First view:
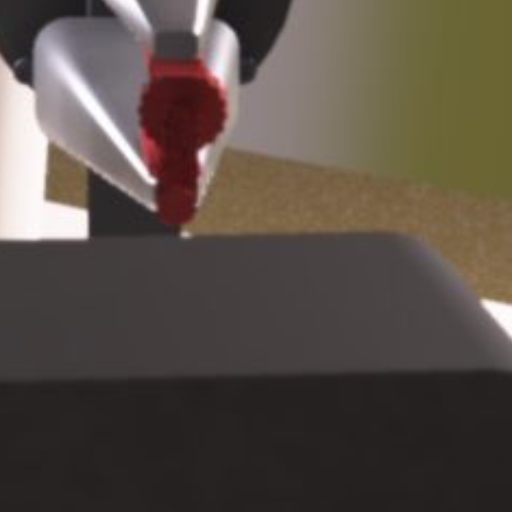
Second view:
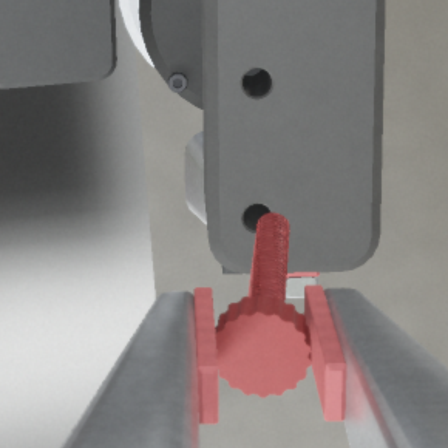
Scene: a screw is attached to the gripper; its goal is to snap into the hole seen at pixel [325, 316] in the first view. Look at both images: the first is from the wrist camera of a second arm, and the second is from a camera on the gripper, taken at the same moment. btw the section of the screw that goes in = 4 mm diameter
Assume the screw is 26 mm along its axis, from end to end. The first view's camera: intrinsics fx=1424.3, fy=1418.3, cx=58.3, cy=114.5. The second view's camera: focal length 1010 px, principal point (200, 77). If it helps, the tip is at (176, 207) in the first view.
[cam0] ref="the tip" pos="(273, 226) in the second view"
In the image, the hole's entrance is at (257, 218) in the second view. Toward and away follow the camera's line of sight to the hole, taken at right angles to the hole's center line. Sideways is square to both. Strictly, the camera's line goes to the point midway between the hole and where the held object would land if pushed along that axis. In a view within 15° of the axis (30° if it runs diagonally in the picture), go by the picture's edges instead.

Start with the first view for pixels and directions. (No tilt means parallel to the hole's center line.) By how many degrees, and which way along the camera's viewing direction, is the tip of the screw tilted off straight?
3° away from the camera
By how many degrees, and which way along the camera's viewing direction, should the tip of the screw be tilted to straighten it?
3° toward the camera
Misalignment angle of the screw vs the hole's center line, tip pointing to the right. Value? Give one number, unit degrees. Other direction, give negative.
-11
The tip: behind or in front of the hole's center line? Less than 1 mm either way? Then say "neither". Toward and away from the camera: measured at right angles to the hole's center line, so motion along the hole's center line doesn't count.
In front
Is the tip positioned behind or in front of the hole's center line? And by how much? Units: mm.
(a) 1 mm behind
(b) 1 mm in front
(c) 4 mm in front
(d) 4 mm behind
c
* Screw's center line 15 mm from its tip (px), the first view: (180, 142)
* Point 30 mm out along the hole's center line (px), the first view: (254, 193)
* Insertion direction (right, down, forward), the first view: [0.04, 0.25, -0.97]
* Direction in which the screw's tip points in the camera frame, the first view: [-0.10, 0.38, -0.92]
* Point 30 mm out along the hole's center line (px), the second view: (277, 303)
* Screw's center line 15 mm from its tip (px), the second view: (266, 294)
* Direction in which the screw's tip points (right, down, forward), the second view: [0.11, -0.34, 0.93]
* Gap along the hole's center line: 26 mm
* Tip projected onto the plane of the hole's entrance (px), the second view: (256, 165)
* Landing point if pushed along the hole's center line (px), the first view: (219, 317)
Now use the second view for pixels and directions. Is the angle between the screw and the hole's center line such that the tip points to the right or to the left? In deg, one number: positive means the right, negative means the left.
10
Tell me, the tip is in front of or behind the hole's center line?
In front
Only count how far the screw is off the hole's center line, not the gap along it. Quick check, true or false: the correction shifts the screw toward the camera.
False
